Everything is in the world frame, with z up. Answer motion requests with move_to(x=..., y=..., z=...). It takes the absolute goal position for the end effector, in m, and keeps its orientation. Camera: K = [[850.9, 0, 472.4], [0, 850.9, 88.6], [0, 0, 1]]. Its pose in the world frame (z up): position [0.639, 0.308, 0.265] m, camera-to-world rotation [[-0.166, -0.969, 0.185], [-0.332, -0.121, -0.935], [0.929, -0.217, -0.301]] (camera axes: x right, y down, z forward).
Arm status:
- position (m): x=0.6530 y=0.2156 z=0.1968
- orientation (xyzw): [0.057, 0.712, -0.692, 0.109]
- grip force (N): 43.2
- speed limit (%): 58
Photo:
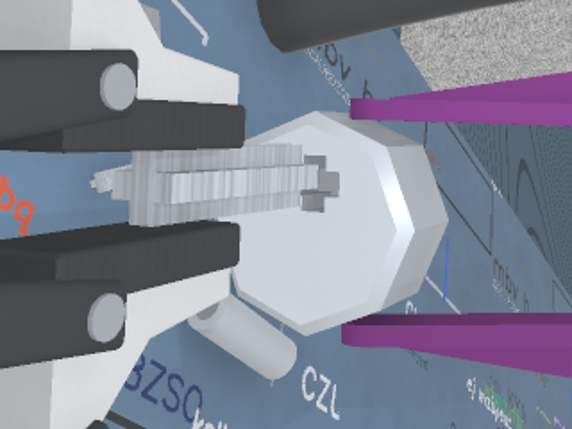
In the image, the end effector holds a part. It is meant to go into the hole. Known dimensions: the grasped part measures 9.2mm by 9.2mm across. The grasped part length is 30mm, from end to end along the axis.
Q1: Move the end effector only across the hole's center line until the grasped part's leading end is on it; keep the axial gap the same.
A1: move_to(x=0.6523, y=0.2158, z=0.1849)
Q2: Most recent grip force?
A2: 43.2 N
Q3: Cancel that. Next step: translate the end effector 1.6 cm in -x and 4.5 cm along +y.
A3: move_to(x=0.6370, y=0.2606, z=0.1968)
